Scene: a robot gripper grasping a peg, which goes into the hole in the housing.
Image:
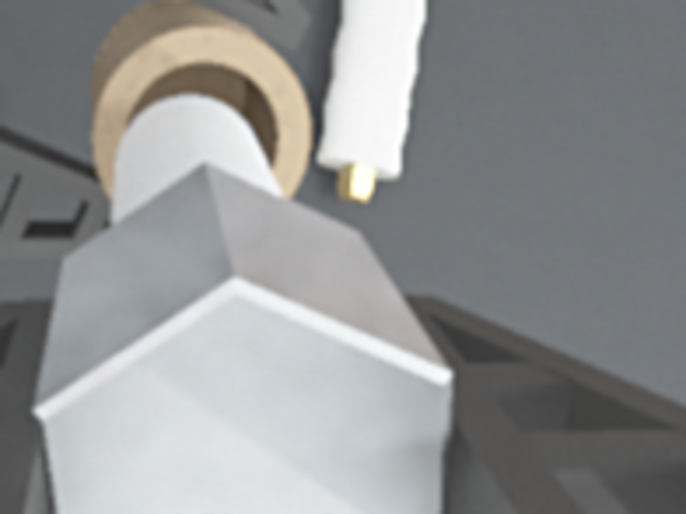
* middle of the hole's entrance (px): (202, 141)
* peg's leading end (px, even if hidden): (187, 166)
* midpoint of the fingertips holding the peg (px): (218, 337)
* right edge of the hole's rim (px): (279, 140)
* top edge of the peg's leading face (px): (187, 107)
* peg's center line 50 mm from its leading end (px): (218, 332)
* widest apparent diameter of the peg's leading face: 116 px
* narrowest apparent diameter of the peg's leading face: 114 px
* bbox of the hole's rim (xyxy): [124, 61, 279, 216]
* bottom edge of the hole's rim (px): (201, 216)
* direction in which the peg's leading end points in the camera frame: [-0.03, -0.43, 0.90]
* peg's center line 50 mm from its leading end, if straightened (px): (250, 345)
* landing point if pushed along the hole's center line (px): (185, 160)
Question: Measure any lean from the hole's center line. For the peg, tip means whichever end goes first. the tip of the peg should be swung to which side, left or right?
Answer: left
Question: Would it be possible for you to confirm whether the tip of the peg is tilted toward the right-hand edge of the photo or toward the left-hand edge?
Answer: It is tilted toward the right-hand edge.
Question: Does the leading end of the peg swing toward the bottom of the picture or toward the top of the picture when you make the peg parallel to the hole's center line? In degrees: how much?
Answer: up, 1 degree
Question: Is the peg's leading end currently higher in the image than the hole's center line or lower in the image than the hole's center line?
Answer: lower
